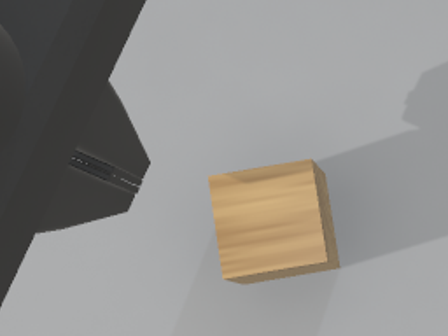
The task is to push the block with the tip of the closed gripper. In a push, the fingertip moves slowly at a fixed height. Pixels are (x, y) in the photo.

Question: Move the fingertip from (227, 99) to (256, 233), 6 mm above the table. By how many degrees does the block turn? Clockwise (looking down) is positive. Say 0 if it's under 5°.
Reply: -57
